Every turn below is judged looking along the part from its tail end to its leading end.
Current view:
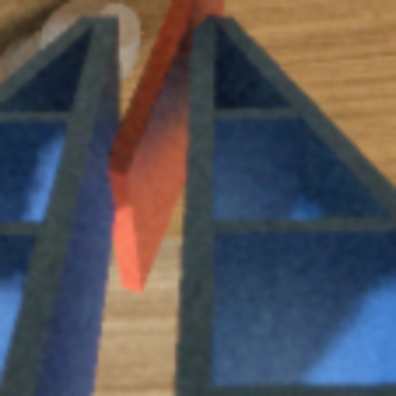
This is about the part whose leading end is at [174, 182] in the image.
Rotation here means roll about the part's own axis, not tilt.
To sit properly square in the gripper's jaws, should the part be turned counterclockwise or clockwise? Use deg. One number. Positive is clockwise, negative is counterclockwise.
-20
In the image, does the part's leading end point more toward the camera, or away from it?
Away
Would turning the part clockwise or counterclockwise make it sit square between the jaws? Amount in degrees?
Counterclockwise, 20°
